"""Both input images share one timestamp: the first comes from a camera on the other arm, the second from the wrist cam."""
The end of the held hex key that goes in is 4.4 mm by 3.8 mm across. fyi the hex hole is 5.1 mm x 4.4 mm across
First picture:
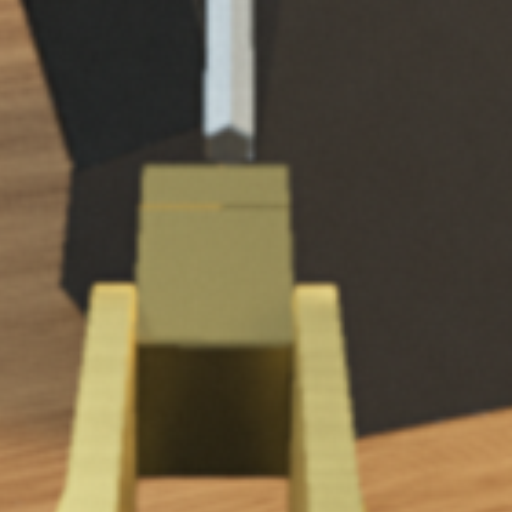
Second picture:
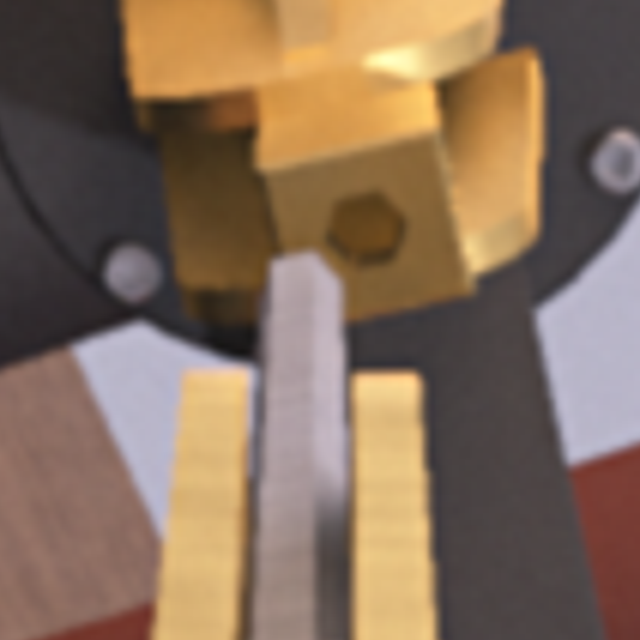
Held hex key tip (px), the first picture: (229, 148)
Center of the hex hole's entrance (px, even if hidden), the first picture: (214, 229)
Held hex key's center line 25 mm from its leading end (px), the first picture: (229, 18)
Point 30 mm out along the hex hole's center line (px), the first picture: (216, 53)
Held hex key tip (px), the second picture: (300, 289)
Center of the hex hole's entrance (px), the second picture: (365, 230)
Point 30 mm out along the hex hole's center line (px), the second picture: (372, 333)
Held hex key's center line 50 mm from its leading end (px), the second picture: (296, 518)
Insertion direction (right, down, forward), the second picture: [0.05, -0.24, 0.97]
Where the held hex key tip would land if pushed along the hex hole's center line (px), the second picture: (302, 225)
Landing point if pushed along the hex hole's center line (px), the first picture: (229, 271)
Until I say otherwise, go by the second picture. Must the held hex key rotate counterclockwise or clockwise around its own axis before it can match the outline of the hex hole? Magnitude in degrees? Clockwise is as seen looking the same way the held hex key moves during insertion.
0 degrees
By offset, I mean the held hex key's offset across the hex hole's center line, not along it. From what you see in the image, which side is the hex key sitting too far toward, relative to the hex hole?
The left
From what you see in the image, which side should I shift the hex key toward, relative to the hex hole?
The right
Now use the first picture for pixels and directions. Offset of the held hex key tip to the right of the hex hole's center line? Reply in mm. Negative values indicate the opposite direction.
+1
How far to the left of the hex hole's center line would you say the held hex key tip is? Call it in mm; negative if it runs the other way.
-1
